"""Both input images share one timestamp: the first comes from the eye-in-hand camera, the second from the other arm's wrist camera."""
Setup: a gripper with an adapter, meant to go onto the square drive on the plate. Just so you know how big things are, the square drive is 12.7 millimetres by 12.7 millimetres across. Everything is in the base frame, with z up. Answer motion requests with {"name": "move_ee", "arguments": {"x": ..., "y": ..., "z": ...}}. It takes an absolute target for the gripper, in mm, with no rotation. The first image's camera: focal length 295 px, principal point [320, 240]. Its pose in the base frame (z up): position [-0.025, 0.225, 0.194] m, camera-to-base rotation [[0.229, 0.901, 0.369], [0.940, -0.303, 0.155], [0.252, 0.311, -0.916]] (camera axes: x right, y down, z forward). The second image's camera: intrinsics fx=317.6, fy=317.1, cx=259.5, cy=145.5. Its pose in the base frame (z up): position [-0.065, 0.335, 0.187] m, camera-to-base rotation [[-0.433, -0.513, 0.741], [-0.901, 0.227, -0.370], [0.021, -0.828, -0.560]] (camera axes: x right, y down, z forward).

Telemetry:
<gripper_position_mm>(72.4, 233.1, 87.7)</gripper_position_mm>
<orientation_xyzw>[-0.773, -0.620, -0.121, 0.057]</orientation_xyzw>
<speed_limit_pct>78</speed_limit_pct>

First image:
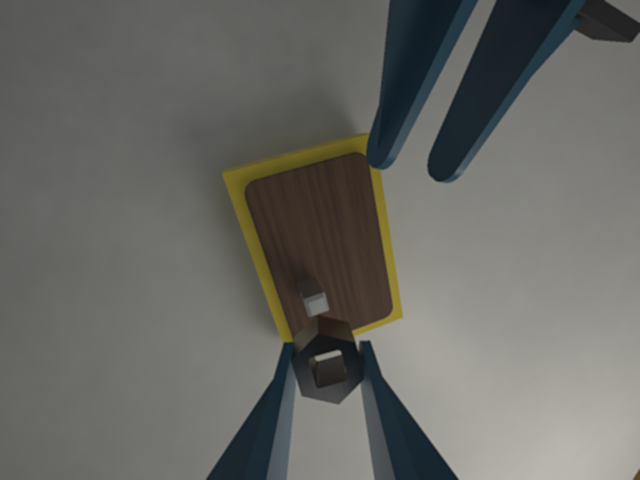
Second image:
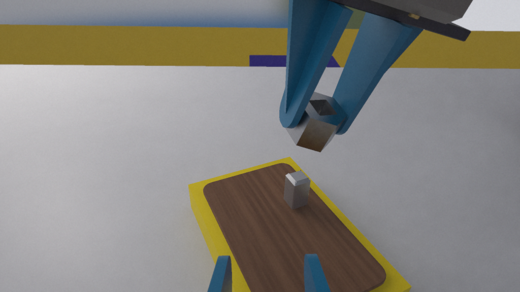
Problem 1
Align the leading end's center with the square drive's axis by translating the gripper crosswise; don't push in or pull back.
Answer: {"name": "move_ee", "arguments": {"x": 72.0, "y": 237.0, "z": 87.7}}

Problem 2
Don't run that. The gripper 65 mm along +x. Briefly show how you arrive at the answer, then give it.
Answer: Now at (72.4, 233.1, 87.7)
Move by (65.0, 0.0, 0.0)
x: 72.4 + 65.0 = 137.4
y: 233.1 + 0.0 = 233.1
z: 87.7 + 0.0 = 87.7
Answer: {"name": "move_ee", "arguments": {"x": 137.4, "y": 233.1, "z": 87.7}}
